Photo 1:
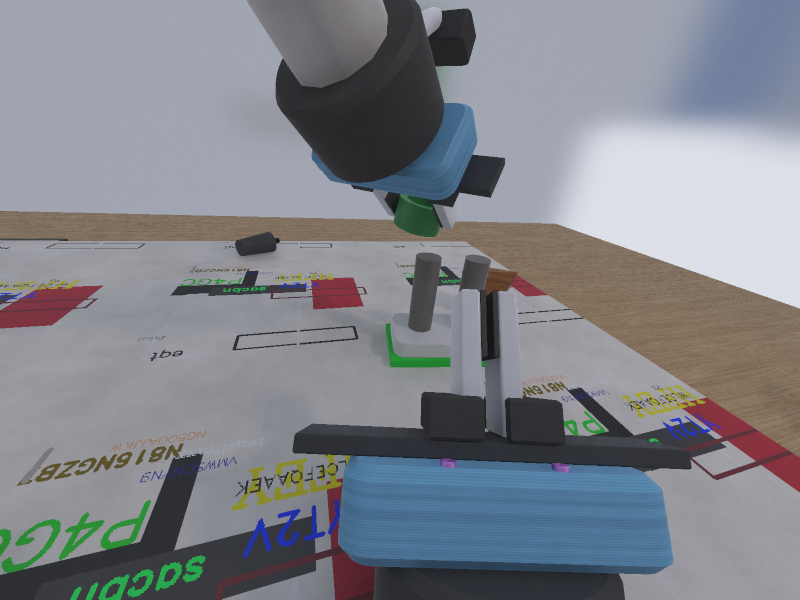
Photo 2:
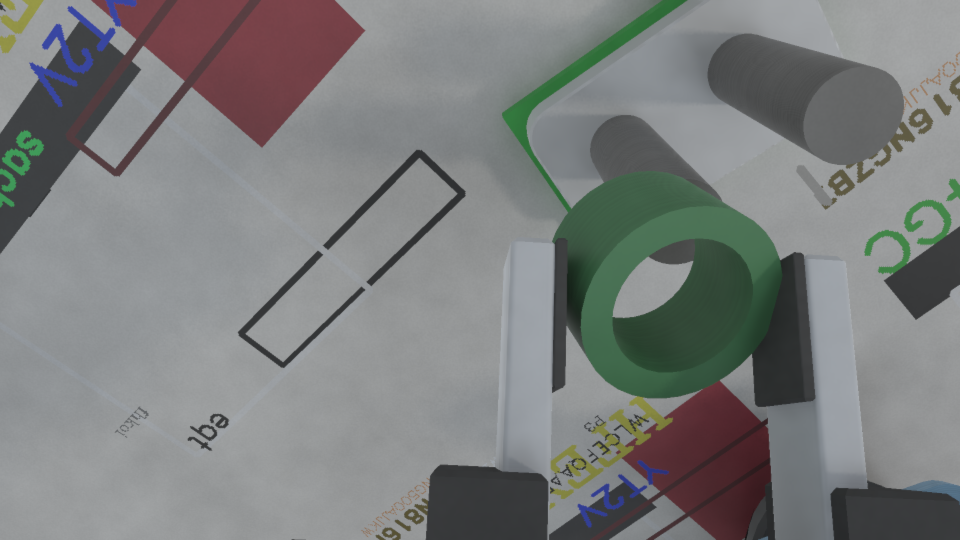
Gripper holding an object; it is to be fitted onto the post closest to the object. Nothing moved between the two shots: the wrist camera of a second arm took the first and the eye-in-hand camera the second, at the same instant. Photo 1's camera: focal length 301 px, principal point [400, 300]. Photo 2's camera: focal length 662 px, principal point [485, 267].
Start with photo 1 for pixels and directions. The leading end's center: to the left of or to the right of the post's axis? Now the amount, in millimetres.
13.7 mm left
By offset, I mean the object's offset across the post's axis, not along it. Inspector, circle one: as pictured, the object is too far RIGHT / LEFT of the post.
Left
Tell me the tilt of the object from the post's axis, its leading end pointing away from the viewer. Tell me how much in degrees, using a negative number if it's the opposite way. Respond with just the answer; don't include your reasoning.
4
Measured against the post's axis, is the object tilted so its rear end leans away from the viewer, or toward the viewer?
toward
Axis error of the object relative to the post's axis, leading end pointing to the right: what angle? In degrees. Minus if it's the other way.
-11
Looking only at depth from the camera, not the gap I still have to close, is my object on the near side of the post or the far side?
It's on the far side.
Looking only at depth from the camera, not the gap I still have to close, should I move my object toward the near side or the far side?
Toward the near side.
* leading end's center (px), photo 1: [415, 227]
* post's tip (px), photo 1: [429, 256]
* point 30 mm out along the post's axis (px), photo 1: [434, 220]
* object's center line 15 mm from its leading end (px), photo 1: [421, 209]
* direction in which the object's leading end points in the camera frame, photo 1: [-0.26, 0.82, 0.51]
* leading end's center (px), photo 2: [634, 260]
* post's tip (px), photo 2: [679, 222]
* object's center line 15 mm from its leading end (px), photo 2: [667, 292]
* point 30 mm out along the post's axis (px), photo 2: [721, 279]
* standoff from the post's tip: 21.4 mm
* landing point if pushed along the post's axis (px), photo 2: [615, 222]
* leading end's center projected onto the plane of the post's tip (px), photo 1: [412, 252]
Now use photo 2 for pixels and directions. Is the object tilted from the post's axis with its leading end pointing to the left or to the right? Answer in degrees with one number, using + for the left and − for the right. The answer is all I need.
11
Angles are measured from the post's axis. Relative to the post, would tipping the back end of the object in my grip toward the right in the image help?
No
